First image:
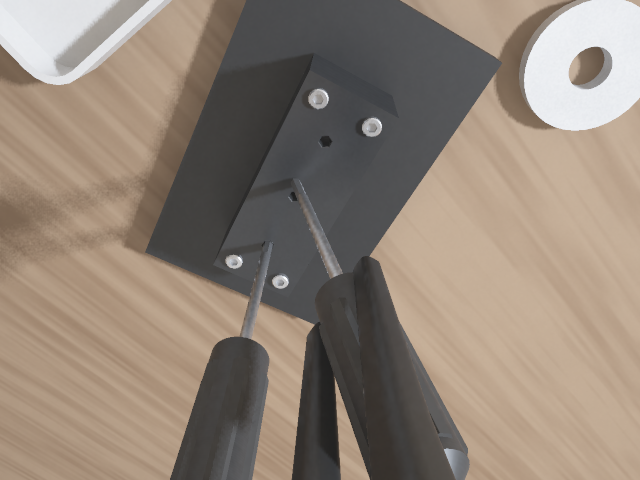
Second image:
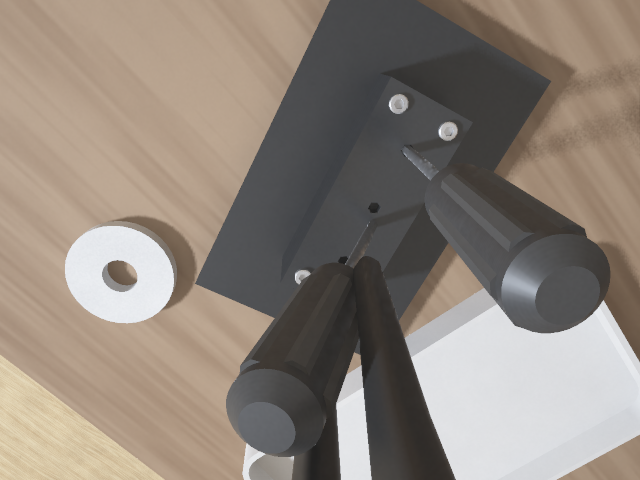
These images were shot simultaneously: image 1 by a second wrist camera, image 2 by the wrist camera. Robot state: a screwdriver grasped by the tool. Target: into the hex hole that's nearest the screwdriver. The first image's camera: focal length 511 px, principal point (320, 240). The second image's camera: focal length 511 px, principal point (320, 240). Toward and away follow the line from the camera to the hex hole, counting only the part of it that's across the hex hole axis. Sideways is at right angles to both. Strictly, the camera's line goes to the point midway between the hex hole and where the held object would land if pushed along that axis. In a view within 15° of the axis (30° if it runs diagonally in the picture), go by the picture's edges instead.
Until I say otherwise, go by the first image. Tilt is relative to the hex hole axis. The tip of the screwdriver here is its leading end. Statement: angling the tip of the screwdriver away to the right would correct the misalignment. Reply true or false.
true
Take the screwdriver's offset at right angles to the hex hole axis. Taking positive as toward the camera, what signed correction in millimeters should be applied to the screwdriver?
-5 mm
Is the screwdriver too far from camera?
No
